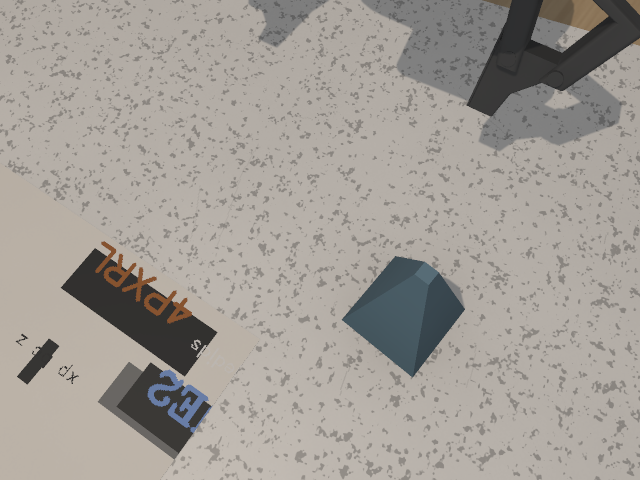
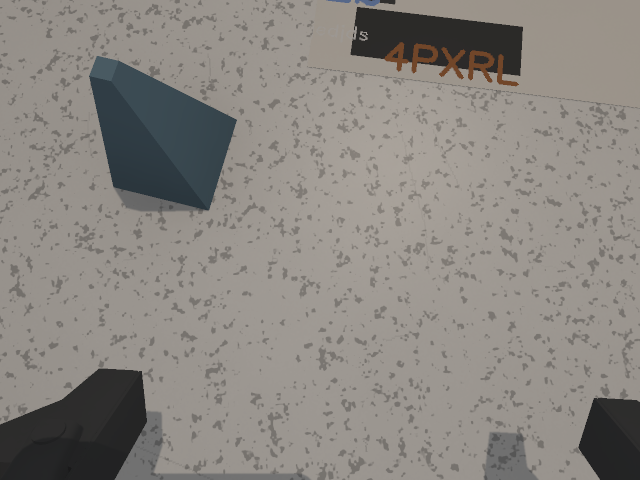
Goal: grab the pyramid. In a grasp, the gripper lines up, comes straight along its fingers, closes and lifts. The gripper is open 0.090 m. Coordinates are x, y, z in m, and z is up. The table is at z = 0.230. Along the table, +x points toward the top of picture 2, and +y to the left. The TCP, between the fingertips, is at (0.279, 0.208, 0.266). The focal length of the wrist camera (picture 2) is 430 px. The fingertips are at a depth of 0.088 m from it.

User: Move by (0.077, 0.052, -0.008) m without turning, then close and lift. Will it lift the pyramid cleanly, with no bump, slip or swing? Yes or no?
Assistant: Yes
